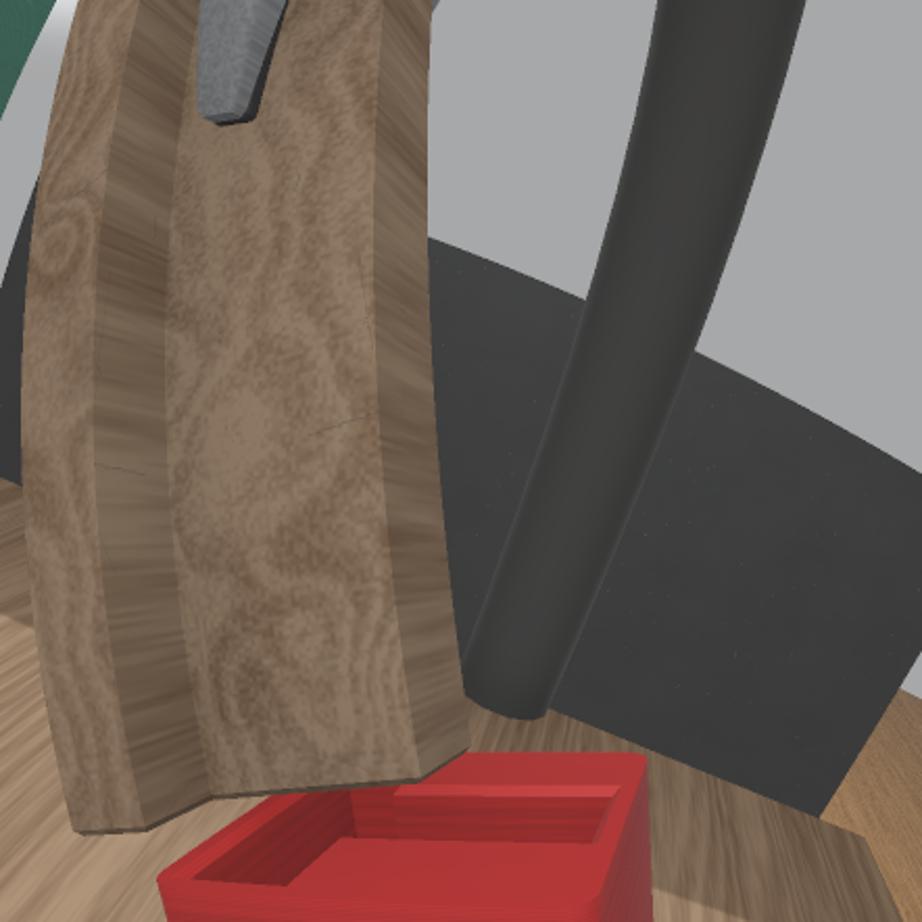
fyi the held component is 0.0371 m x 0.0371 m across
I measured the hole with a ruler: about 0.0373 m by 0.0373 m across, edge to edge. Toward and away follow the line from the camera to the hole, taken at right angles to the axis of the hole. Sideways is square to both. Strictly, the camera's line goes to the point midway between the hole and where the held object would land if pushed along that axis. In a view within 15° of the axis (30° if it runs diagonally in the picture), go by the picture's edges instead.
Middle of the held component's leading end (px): (299, 780)
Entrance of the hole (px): (425, 809)
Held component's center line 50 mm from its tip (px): (254, 330)
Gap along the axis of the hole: 2.8 mm
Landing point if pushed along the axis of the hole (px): (303, 804)
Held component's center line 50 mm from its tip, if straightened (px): (274, 315)

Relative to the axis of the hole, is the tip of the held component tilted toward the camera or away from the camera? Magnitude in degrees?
Toward, 5 degrees

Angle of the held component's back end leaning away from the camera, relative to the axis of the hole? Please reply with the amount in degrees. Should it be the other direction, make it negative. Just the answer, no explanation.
5

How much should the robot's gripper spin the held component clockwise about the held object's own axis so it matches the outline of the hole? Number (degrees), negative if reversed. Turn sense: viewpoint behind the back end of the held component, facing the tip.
-2

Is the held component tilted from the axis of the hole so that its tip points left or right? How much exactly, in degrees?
Right, 3 degrees

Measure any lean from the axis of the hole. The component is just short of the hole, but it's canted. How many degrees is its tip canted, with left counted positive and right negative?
-3°

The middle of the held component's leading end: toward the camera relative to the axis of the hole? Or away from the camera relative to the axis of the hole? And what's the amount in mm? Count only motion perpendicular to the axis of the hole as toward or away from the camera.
Away, 7.8 mm

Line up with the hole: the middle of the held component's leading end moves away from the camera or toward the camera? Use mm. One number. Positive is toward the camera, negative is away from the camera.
7.8
